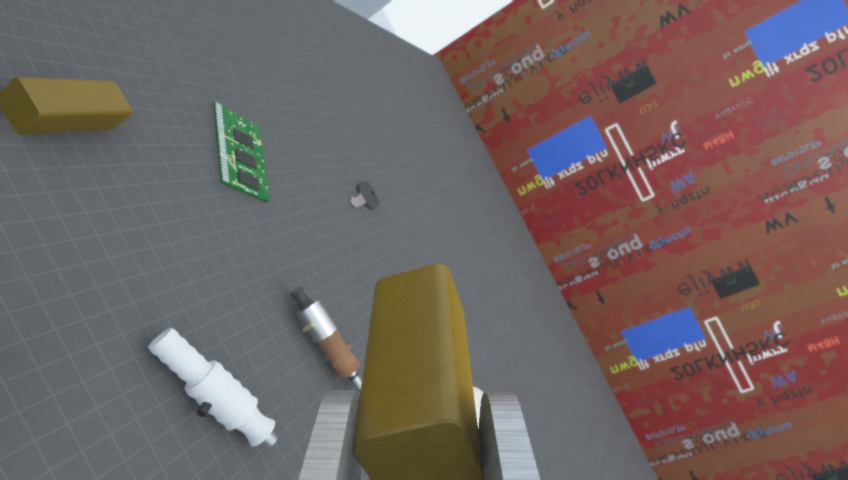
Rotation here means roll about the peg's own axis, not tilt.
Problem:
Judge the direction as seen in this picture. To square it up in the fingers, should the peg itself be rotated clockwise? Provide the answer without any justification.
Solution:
Yes
